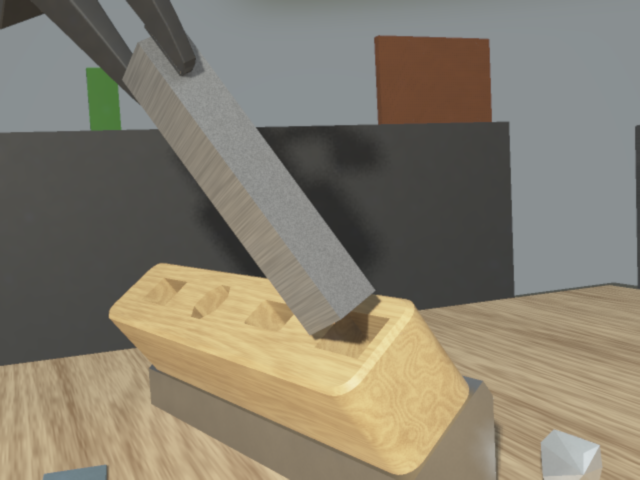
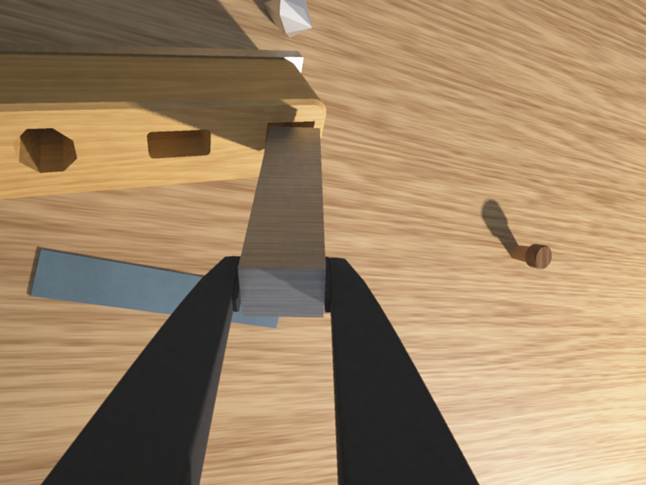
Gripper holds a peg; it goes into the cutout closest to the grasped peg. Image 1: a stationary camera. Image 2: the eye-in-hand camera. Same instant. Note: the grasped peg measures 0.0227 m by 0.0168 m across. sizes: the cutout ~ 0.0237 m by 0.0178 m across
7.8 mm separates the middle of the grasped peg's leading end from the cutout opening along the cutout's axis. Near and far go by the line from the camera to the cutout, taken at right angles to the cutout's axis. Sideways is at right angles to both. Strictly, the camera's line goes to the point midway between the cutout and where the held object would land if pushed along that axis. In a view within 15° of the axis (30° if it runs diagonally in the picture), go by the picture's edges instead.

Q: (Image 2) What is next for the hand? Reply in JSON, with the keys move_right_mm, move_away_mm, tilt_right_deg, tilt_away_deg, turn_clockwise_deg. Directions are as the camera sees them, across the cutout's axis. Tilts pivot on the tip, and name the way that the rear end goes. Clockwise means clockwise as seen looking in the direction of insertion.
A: {"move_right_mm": -0.8, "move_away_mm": 1.3, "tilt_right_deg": 13, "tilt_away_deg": 22, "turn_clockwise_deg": 6}
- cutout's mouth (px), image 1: (351, 333)
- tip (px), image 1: (341, 313)
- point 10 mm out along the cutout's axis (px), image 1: (335, 312)
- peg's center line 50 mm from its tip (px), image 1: (251, 190)
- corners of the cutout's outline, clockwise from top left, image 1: (345, 310), (390, 318), (357, 359), (314, 347)
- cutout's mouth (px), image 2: (289, 138)
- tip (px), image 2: (295, 144)
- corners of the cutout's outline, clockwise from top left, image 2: (267, 122), (315, 120), (309, 152), (263, 155)
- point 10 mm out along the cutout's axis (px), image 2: (296, 150)
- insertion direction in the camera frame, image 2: [-0.37, -0.70, 0.61]
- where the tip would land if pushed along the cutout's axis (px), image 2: (289, 135)
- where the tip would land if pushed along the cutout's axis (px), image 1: (353, 329)
